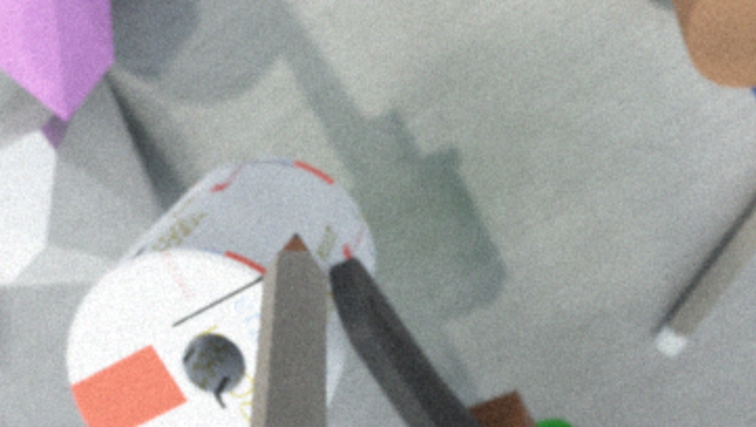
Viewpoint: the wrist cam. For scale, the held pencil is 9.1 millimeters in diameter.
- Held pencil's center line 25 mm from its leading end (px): (292, 310)
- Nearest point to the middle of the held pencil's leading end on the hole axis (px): (210, 369)
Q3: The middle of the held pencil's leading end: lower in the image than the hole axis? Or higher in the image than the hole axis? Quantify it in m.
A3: 0.024 m higher
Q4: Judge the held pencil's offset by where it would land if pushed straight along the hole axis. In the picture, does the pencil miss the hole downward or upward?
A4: It misses upward in the picture.
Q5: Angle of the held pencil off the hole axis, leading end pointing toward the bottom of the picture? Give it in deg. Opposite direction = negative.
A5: -6
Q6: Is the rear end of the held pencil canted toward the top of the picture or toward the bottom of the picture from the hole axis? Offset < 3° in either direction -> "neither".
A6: Down
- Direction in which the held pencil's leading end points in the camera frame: [0.03, -0.59, 0.80]
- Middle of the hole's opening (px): (213, 365)
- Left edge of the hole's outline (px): (181, 362)
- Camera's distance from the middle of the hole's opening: 19.3 cm
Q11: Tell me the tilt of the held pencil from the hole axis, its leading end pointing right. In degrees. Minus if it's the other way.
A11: -10
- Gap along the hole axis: 0.002 m
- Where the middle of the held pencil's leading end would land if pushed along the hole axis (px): (298, 232)
